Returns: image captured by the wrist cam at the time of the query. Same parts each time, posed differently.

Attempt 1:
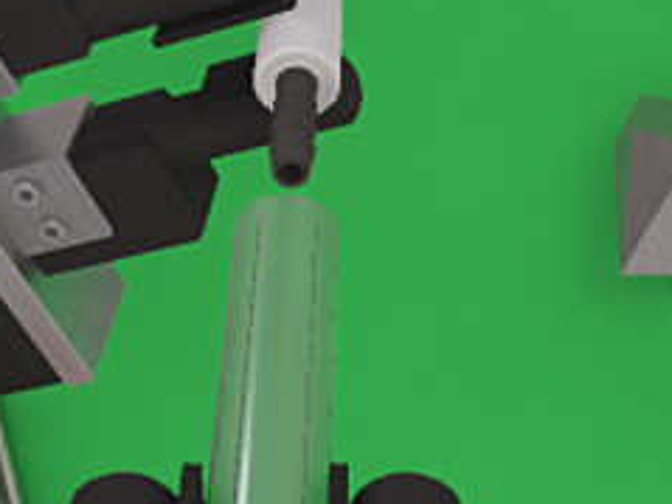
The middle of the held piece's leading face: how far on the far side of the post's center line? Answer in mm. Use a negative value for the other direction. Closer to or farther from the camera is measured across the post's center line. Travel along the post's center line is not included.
-6
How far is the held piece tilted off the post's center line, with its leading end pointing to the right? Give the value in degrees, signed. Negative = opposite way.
0
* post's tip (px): (290, 173)

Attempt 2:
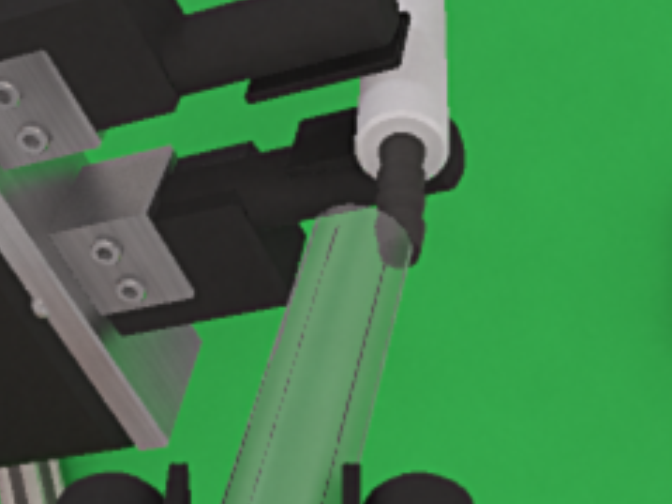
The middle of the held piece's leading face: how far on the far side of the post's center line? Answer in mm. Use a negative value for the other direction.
-4
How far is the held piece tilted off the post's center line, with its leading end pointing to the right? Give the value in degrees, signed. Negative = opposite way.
10
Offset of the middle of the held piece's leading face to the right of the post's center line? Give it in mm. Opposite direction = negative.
-4
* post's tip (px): (399, 253)

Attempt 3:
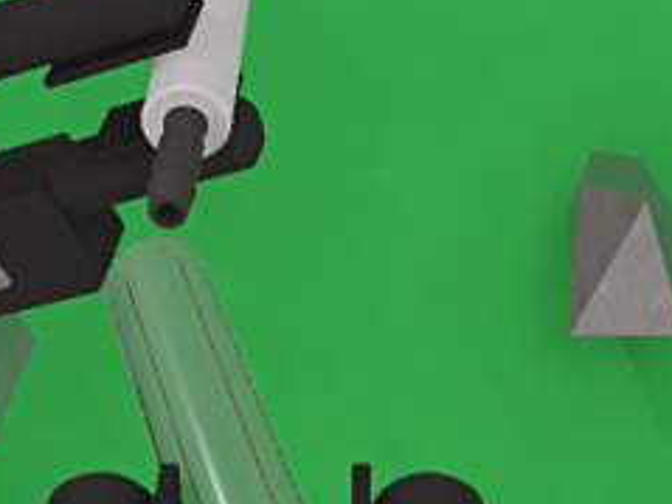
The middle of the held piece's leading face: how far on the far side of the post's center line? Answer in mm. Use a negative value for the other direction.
0
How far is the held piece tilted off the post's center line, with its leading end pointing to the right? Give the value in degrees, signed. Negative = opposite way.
-20
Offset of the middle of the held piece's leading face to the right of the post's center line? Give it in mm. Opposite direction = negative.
0
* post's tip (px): (167, 213)

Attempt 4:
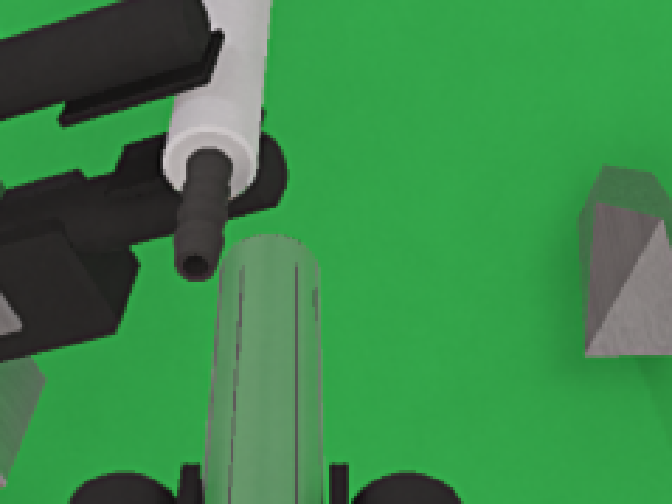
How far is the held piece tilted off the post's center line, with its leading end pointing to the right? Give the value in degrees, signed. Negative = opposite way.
-1
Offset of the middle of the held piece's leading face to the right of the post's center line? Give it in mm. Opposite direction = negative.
8
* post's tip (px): (195, 265)

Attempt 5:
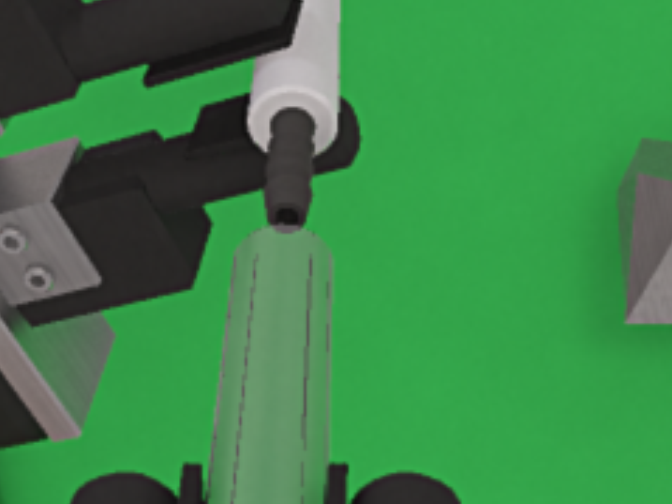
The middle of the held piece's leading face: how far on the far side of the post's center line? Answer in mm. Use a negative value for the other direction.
0
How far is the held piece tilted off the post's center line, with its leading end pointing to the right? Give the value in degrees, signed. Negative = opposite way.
0
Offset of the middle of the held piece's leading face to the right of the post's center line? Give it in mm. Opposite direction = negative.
0
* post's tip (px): (286, 218)

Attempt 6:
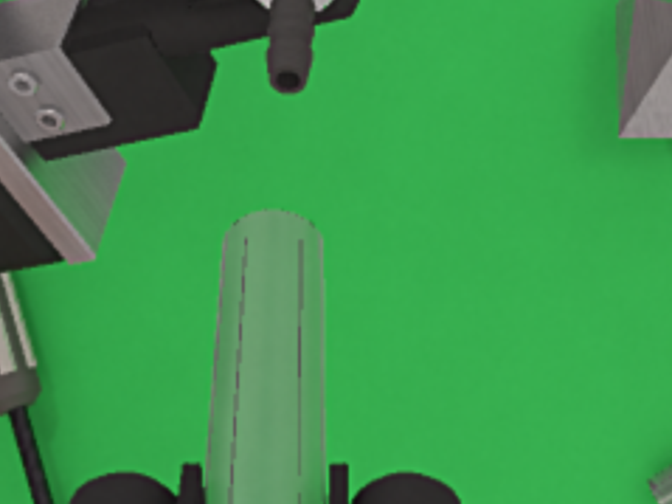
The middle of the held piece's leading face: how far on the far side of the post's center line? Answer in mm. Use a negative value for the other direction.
6
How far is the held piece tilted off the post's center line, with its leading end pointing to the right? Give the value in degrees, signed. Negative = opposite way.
-1
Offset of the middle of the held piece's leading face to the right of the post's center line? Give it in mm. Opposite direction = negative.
0
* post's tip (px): (288, 80)

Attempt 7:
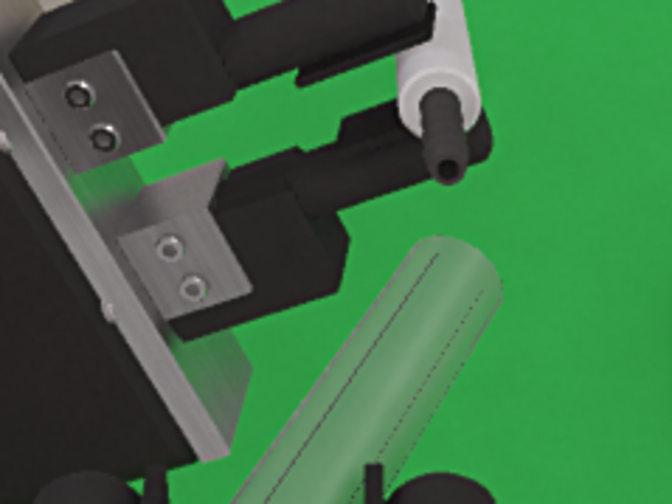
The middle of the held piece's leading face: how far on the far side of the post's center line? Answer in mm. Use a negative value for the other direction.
-1
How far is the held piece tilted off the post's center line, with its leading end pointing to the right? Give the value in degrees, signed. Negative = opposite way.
29
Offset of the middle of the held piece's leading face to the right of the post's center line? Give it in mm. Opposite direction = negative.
-1
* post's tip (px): (448, 169)

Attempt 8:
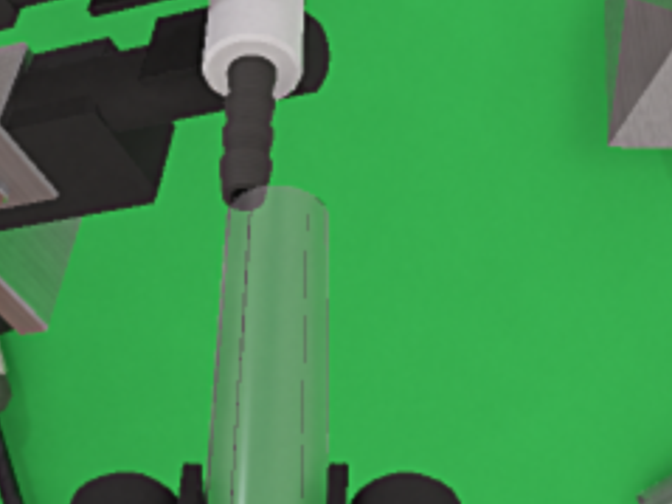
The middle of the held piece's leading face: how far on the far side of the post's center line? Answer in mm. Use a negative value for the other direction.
3
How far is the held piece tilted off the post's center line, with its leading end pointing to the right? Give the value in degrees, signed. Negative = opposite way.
0
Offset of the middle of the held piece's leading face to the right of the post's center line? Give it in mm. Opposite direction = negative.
4
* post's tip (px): (243, 197)
